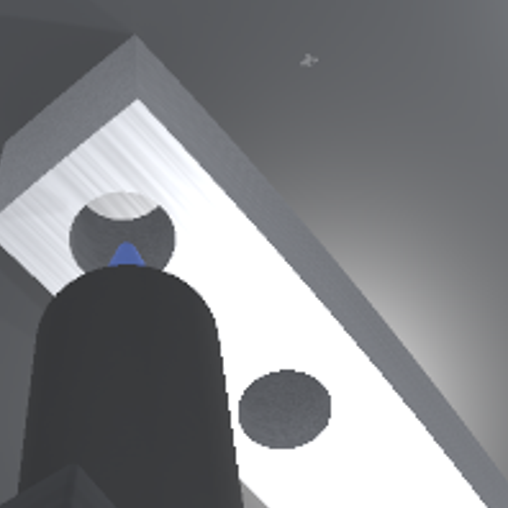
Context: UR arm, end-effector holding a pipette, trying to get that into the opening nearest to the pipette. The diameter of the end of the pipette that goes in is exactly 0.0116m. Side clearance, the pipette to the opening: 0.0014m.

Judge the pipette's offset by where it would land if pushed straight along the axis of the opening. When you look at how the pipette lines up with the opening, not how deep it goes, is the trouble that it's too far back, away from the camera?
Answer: No
